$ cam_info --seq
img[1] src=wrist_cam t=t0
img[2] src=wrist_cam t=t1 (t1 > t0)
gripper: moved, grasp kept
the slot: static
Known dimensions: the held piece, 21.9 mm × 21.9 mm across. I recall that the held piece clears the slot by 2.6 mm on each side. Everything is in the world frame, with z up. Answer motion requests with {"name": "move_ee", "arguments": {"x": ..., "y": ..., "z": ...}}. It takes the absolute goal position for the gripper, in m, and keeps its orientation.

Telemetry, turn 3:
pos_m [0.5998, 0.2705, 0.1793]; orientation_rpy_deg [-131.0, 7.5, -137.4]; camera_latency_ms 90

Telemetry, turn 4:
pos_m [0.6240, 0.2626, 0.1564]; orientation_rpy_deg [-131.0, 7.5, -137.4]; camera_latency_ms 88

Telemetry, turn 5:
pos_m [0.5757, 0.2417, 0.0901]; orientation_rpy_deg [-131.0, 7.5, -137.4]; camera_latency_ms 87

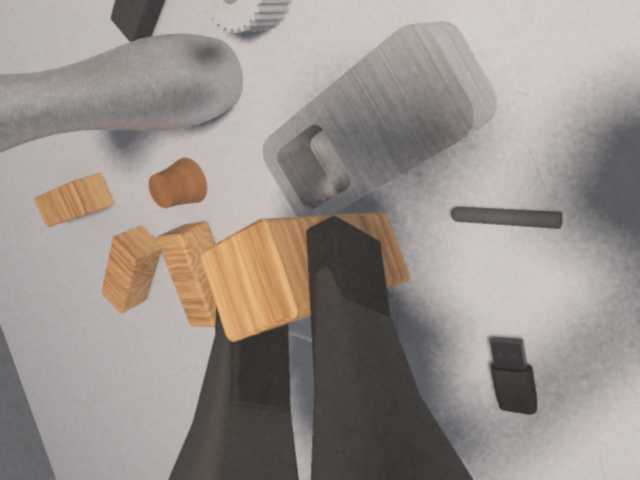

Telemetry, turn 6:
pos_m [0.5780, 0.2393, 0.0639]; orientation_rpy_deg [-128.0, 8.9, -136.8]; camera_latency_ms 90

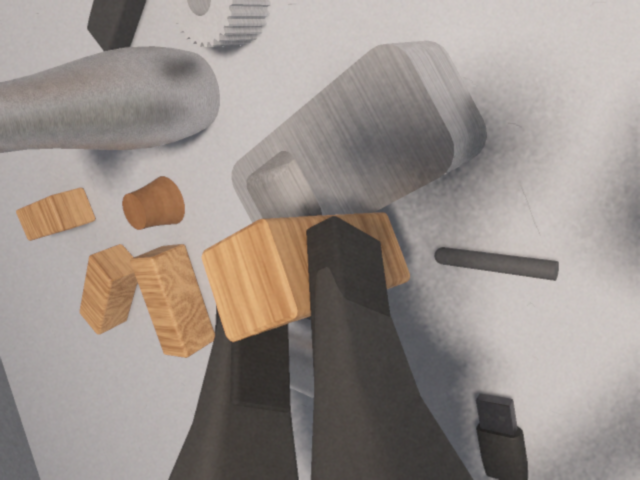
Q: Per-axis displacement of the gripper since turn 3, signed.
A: [-0.0218, -0.0312, -0.1154]
